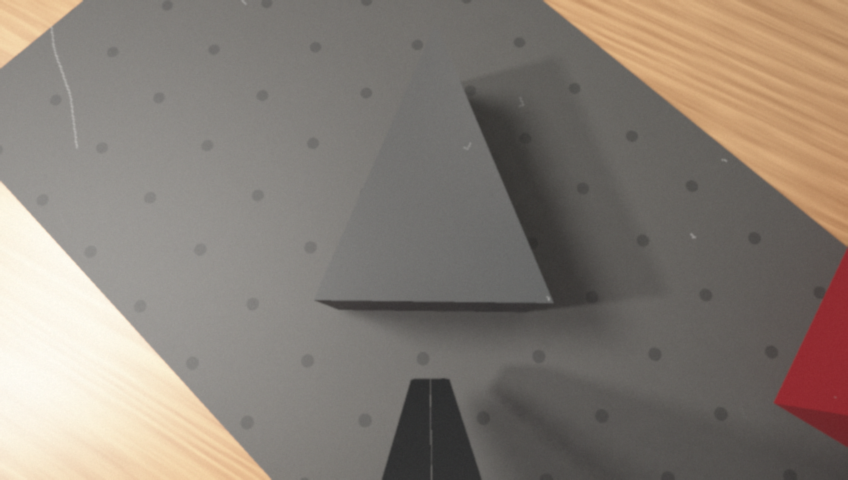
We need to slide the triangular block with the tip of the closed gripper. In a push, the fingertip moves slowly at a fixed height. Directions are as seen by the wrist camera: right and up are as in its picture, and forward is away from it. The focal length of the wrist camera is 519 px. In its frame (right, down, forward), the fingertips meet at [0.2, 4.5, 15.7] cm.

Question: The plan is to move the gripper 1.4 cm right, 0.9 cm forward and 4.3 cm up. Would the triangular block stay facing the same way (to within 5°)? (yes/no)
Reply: no
